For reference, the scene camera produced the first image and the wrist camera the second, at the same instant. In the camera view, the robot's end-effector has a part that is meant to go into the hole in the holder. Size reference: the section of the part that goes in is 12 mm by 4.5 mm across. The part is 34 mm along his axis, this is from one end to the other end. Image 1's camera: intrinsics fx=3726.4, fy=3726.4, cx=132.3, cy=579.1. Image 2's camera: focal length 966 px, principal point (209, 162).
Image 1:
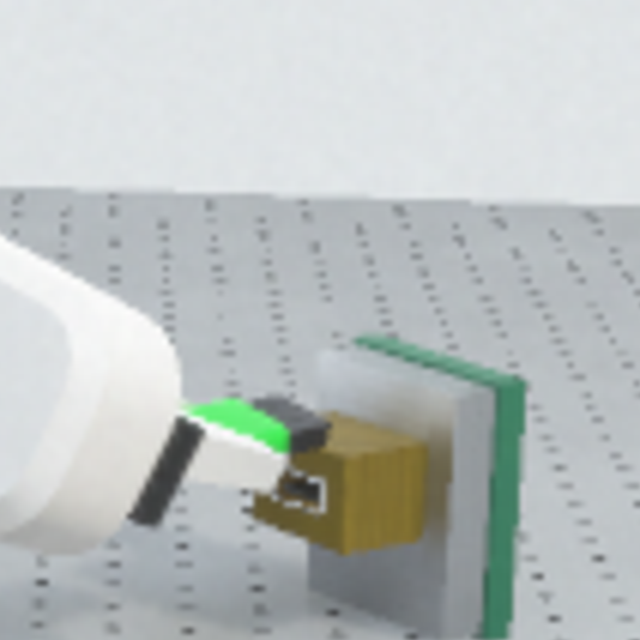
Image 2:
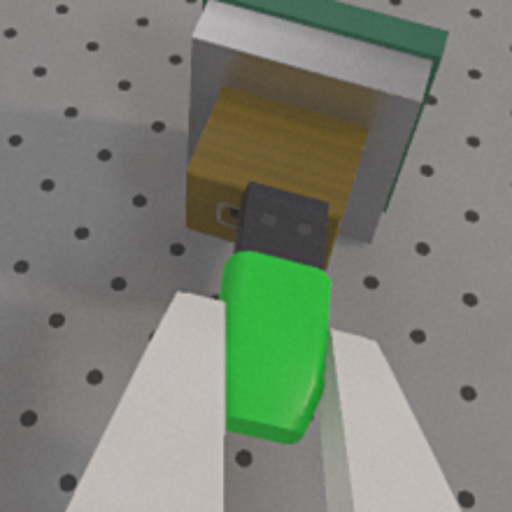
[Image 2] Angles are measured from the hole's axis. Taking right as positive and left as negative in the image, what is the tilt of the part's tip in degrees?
-11°
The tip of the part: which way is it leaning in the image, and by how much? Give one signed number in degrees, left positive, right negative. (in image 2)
11°
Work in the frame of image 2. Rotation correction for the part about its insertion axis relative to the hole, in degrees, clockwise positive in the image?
-13
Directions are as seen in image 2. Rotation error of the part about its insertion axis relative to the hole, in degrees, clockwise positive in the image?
+13
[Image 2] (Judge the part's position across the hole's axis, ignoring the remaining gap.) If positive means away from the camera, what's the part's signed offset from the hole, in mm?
-13 mm
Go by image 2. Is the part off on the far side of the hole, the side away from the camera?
No
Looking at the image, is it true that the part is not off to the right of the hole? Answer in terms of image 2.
No
